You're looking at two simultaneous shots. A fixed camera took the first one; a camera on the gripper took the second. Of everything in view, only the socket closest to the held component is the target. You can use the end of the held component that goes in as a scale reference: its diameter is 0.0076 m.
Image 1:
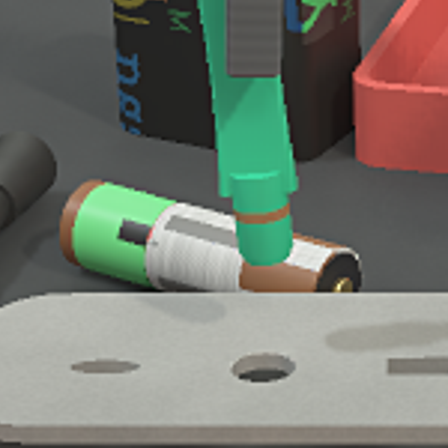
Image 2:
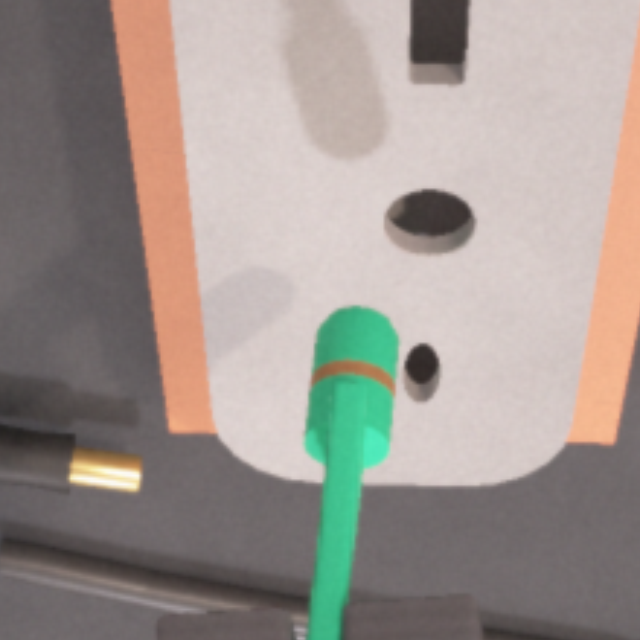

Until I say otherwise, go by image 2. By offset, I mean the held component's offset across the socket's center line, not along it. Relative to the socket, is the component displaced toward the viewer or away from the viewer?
Toward the viewer
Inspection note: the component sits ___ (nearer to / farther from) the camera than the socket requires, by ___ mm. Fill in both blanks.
Nearer to, 1 mm
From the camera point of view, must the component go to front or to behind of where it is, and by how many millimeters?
To behind, 1 mm
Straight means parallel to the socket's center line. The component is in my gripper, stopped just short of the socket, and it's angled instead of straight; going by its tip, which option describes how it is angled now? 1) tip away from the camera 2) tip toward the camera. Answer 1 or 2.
2
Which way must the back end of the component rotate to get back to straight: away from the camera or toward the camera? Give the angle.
Toward the camera, 4°
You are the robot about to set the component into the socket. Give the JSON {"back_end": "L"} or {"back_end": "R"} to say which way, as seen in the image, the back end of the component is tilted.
{"back_end": "L"}
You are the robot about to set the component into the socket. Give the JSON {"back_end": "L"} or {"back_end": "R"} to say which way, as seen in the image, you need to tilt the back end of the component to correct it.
{"back_end": "R"}
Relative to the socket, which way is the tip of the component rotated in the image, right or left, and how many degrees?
Right, 3 degrees
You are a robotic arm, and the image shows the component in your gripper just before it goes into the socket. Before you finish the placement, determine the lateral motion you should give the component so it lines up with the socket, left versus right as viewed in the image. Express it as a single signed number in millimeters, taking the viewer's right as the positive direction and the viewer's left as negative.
+6 mm
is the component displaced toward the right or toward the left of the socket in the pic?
toward the left
